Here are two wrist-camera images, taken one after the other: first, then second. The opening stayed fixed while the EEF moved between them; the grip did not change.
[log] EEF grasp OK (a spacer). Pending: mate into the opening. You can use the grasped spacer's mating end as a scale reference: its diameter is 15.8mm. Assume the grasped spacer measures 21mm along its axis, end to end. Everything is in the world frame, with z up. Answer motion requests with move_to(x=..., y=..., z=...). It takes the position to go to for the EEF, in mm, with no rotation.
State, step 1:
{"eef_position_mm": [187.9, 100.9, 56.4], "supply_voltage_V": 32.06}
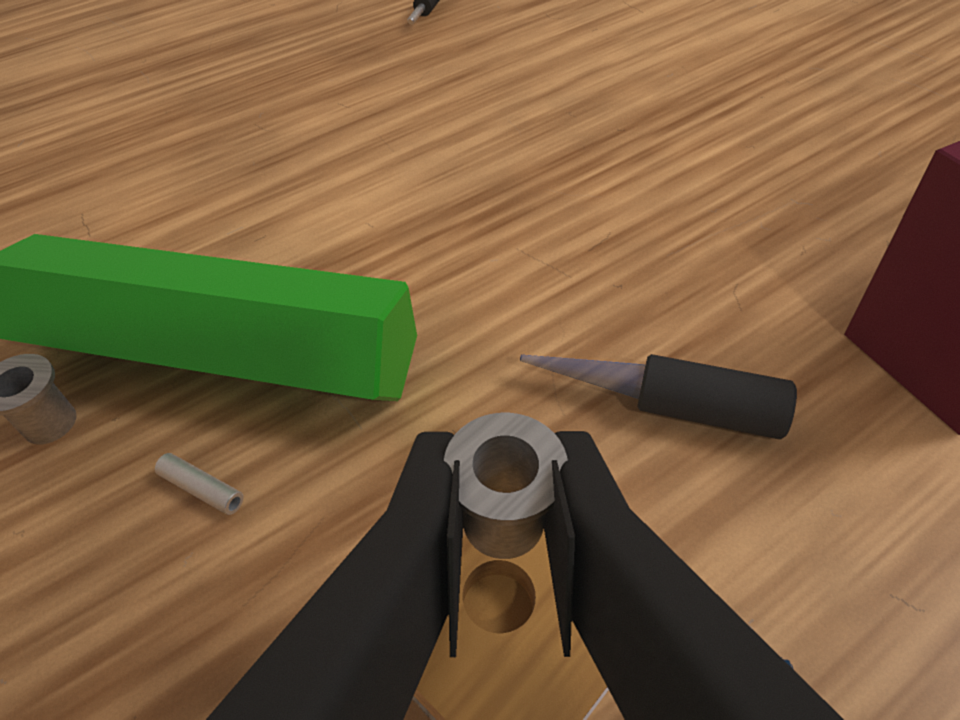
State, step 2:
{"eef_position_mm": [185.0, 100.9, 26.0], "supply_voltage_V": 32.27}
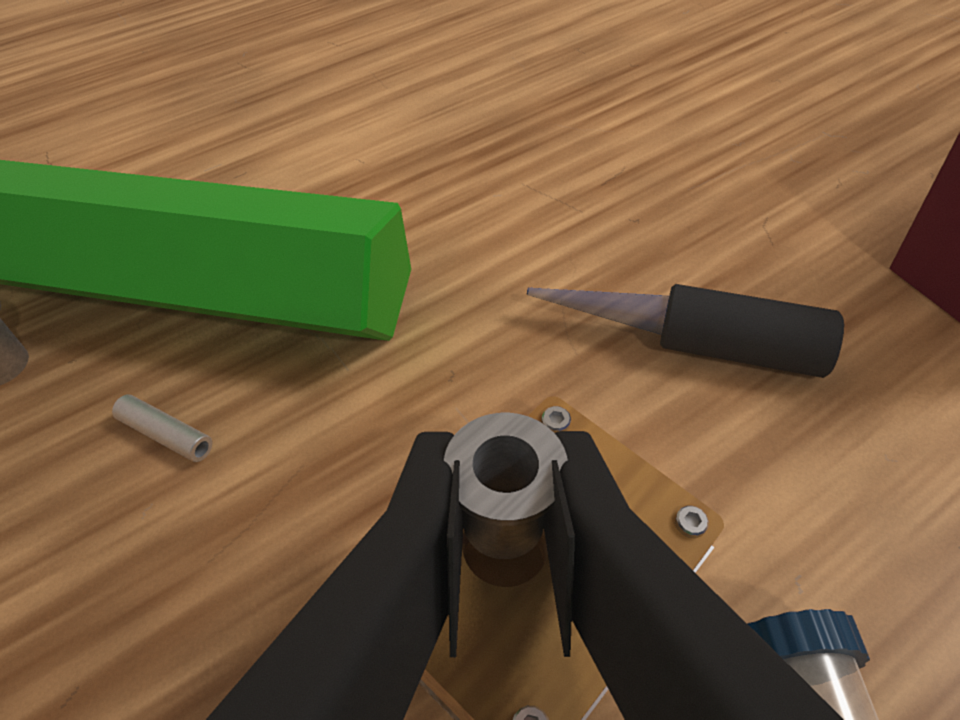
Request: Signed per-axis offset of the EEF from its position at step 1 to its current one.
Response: [-2.9, 0.0, -30.4]
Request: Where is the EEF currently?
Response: [185.0, 100.9, 26.0]
